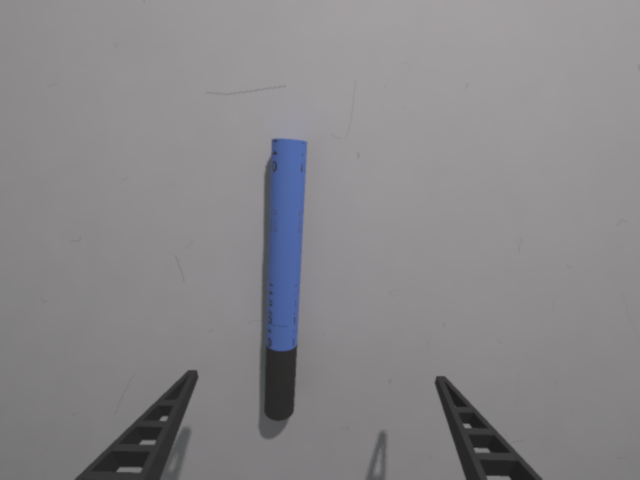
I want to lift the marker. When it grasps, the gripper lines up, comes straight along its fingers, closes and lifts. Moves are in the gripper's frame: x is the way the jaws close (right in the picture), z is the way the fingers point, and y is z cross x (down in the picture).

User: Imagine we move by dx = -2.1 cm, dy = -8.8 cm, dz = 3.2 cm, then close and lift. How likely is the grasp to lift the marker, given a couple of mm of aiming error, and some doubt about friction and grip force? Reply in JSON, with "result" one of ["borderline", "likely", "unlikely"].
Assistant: {"result": "unlikely"}
